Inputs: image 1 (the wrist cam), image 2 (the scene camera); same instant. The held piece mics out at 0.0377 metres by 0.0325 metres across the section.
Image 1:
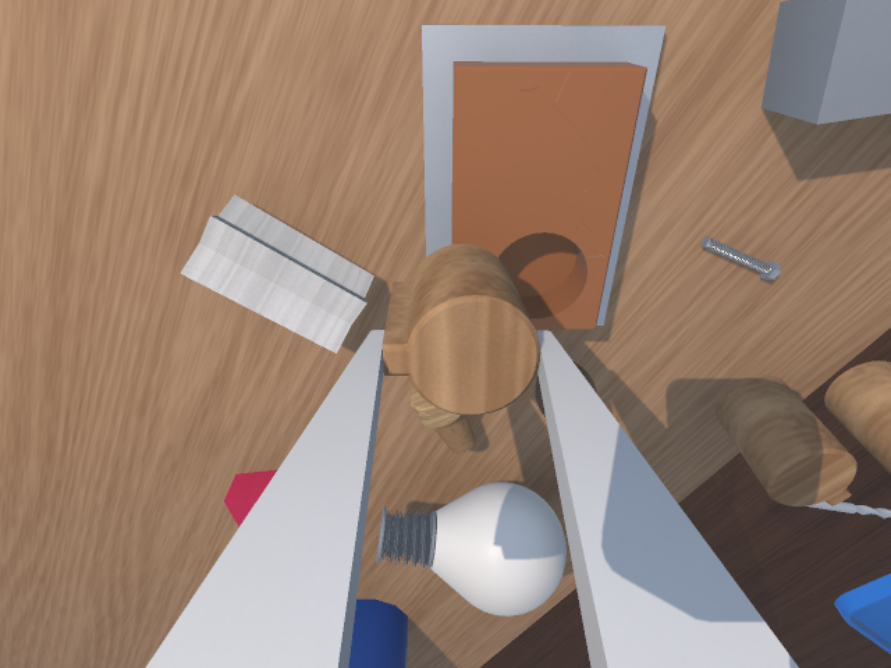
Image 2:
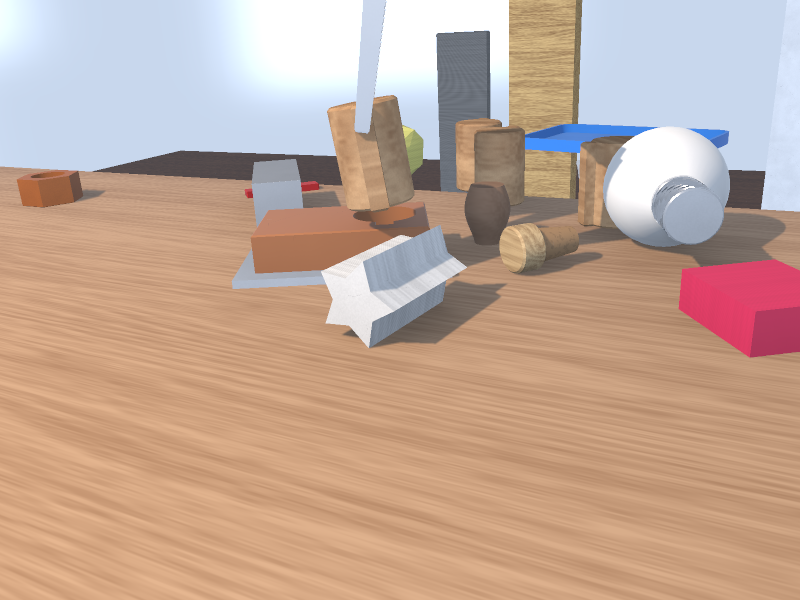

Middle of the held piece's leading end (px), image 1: (460, 292)
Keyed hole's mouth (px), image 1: (539, 277)
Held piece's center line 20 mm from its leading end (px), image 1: (465, 316)
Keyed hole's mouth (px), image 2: (384, 213)
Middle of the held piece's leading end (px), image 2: (381, 202)
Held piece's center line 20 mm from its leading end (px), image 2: (373, 160)
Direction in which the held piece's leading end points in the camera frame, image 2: [0.19, 0.93, 0.31]
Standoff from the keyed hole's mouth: 12.1 mm
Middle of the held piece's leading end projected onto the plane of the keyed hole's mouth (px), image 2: (382, 227)
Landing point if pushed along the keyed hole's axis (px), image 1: (459, 275)
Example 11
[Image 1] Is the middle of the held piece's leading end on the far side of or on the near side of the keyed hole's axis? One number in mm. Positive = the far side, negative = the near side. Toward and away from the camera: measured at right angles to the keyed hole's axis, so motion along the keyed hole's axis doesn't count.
-7.5
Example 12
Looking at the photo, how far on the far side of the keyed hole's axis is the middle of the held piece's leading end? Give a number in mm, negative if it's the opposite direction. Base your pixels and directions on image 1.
-7.5
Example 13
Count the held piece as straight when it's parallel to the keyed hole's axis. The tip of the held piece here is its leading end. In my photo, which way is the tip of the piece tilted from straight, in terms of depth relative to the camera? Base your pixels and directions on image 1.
Away from the camera
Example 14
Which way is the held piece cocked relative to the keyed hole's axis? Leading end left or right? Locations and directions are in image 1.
Left
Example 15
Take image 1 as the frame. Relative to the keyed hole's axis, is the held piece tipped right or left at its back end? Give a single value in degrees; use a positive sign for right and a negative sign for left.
+4
